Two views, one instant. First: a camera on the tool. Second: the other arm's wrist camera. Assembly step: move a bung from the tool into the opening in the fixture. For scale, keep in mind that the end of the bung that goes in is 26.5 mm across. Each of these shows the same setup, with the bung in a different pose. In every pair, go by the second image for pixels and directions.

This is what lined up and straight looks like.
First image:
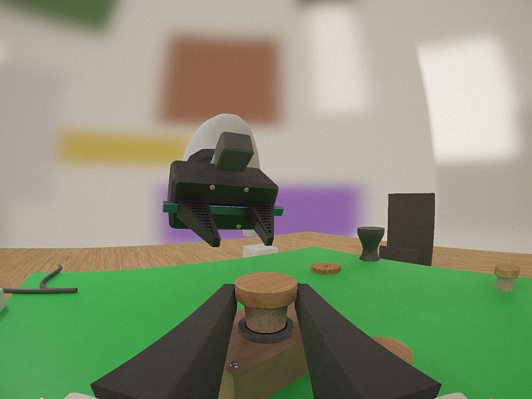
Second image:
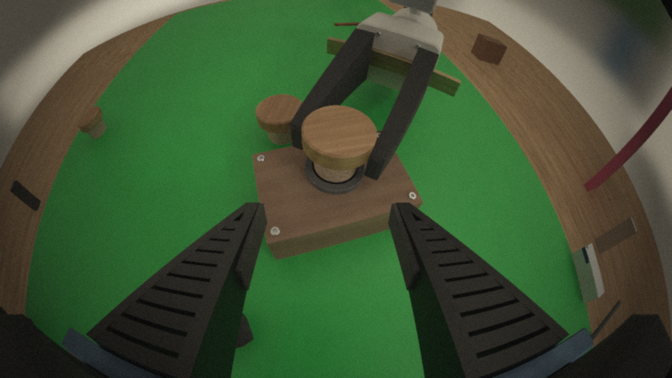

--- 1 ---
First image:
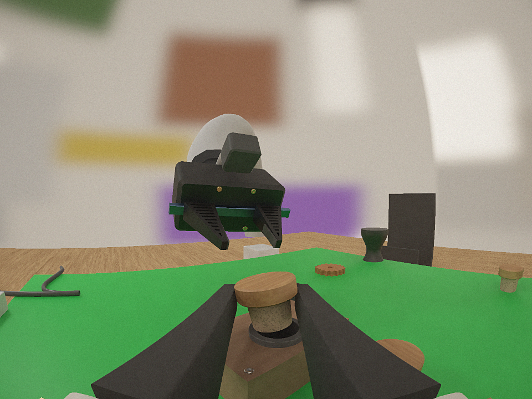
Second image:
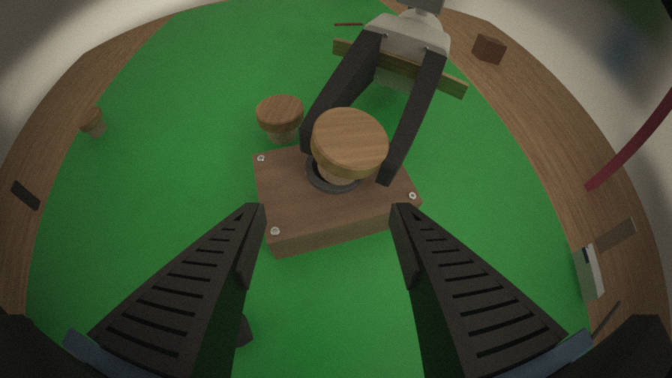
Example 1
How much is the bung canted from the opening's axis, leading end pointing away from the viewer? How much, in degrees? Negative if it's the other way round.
6
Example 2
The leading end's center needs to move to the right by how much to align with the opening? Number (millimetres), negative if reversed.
-2.1
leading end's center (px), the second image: (338, 165)
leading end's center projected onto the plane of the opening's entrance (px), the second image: (338, 168)
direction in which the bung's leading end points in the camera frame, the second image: [-0.18, 0.40, 0.90]
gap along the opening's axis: 2.4 mm
